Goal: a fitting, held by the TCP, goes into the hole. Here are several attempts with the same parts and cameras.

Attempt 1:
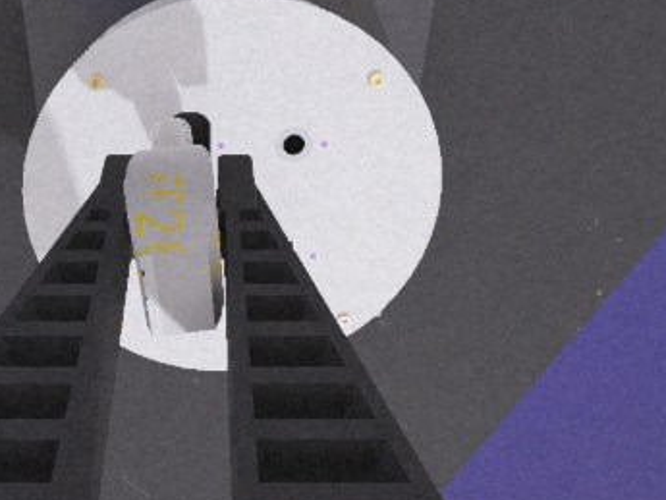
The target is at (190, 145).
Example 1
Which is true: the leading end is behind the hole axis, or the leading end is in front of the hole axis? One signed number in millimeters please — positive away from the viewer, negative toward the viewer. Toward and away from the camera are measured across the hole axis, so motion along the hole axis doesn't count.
-1.7

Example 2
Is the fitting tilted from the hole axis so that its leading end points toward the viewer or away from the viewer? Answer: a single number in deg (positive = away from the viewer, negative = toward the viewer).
-1

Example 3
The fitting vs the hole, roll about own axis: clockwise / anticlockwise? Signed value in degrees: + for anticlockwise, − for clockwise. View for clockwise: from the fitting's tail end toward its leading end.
5

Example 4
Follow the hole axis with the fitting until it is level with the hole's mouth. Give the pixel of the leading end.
(174, 140)

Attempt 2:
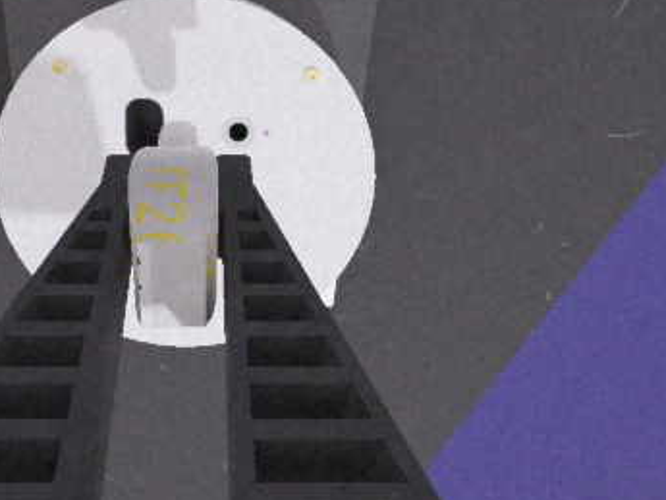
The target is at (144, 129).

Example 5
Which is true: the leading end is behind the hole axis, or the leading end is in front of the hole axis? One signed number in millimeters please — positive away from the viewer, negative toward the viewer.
-4.6

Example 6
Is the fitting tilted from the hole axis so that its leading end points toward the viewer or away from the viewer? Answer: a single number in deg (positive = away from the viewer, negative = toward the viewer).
0

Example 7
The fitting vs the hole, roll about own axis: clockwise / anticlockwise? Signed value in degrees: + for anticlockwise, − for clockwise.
2

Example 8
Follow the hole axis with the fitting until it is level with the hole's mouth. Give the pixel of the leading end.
(183, 126)

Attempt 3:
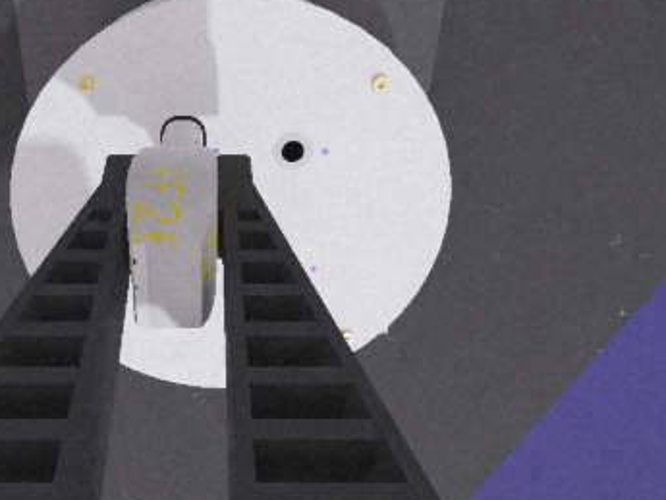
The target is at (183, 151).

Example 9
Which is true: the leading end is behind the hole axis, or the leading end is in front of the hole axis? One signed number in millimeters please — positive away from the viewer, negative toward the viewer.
0.0

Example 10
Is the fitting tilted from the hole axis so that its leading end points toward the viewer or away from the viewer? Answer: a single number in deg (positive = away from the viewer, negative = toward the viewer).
0

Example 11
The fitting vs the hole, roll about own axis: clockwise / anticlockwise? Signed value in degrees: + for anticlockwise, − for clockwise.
0

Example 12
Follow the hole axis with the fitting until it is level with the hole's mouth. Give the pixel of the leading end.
(183, 151)

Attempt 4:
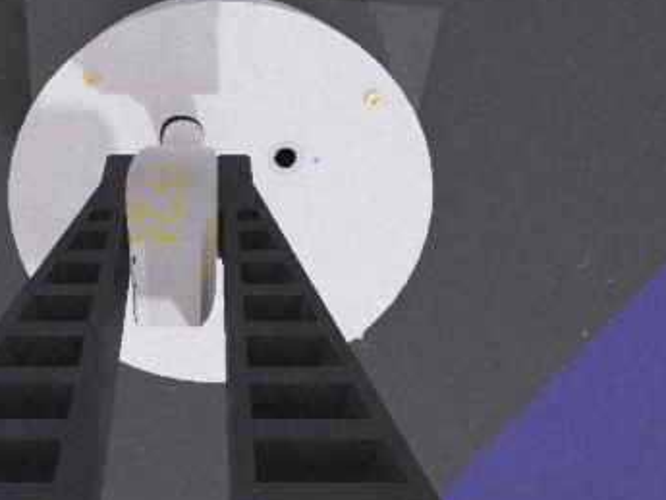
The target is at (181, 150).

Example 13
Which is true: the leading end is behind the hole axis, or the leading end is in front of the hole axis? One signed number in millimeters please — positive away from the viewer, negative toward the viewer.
-1.6

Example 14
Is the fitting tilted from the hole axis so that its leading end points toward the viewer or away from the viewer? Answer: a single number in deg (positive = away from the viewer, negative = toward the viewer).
0

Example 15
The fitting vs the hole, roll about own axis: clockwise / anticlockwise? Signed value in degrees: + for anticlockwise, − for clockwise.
4

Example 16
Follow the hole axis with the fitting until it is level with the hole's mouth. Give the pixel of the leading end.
(184, 145)

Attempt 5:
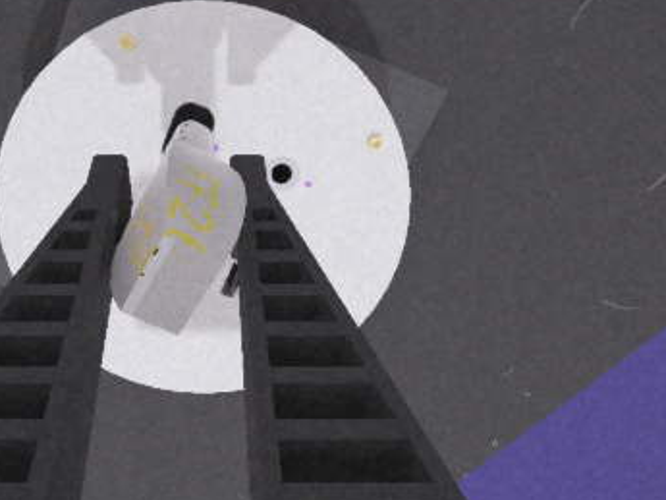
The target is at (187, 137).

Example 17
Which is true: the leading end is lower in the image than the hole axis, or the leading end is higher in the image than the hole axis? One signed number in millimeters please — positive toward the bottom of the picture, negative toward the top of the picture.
1.9

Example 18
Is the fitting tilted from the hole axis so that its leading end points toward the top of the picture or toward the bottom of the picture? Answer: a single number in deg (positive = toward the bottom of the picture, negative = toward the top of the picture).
-7

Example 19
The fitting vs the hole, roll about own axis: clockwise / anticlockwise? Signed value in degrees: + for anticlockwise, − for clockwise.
-7

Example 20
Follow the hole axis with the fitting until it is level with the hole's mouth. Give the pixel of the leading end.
(187, 143)

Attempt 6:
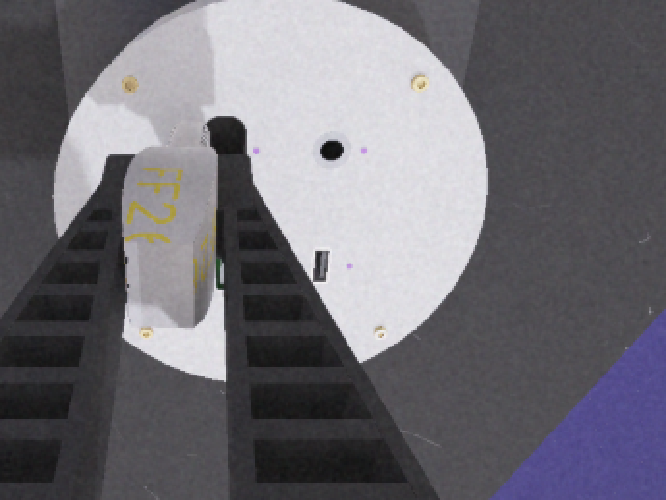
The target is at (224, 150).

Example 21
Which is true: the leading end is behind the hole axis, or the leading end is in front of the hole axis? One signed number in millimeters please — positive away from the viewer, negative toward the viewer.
-0.6

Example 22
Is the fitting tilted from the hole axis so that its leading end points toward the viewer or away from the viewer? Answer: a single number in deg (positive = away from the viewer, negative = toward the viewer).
0

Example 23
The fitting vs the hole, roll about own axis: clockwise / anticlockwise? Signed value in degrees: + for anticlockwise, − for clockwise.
0

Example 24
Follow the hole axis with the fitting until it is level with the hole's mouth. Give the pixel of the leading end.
(191, 148)

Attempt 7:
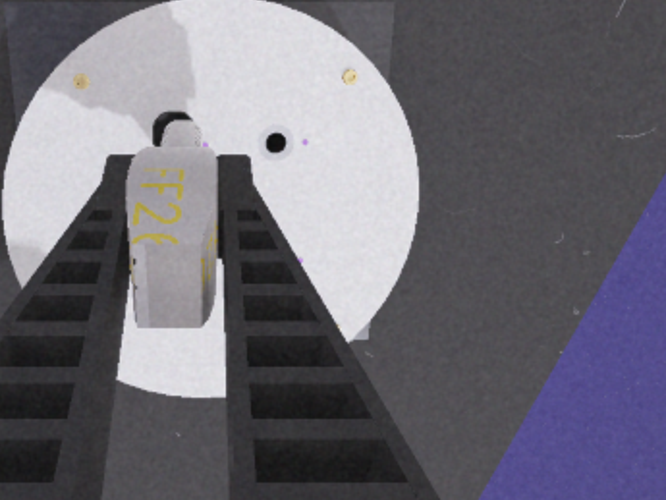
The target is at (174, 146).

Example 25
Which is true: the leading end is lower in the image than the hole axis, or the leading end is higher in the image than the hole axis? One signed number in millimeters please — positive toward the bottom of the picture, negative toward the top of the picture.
0.0

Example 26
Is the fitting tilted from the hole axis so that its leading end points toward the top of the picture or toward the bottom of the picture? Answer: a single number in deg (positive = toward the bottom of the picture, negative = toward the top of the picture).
-9

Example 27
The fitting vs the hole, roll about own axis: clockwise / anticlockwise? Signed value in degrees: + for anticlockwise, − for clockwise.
0

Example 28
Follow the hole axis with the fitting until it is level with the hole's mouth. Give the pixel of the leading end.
(181, 145)

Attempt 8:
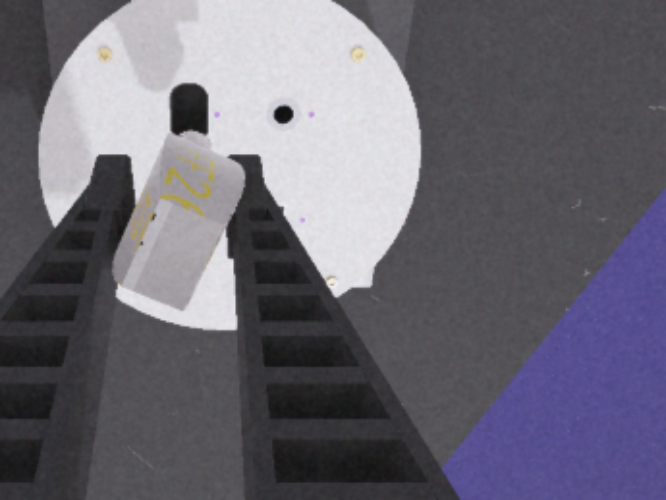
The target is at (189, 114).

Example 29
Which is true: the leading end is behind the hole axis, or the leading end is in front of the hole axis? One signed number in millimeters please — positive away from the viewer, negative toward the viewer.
6.2

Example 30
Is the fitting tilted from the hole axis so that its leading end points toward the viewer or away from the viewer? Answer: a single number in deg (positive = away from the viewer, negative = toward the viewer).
8

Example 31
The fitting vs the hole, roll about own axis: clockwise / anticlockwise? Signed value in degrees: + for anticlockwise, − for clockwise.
-24

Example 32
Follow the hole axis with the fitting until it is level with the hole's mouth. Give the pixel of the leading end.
(190, 132)
